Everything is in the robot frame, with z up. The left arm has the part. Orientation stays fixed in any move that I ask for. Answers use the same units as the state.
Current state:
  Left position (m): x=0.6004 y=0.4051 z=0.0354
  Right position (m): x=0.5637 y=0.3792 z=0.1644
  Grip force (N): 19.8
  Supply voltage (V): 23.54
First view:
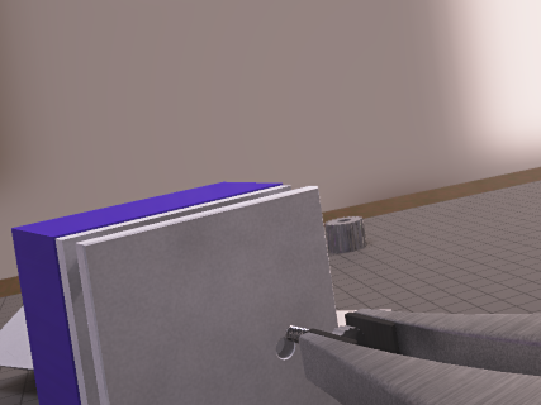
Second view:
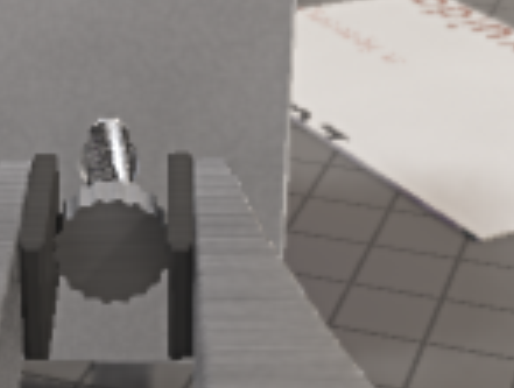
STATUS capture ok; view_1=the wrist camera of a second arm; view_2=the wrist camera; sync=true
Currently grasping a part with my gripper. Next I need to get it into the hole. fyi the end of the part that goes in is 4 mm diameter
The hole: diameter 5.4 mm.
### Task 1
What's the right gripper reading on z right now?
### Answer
0.1644 m
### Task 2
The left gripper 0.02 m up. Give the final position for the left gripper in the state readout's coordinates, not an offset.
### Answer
x=0.6004 y=0.4051 z=0.0554
